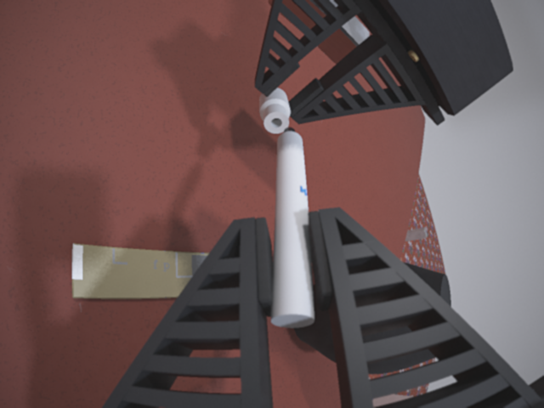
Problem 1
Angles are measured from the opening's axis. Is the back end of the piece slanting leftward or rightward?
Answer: It slants leftward.

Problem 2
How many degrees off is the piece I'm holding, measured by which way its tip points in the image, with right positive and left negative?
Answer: 5°

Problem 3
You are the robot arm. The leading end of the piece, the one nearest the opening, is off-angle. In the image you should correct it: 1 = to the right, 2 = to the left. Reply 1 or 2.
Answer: 2

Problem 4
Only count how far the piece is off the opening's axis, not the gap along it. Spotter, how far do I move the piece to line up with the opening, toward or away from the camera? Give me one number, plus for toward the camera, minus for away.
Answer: -1.0 mm

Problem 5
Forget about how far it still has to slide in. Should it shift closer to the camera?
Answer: No

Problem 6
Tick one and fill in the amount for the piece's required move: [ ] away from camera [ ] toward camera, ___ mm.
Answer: Away from camera, 1.0 mm

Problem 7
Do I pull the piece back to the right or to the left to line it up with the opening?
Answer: left
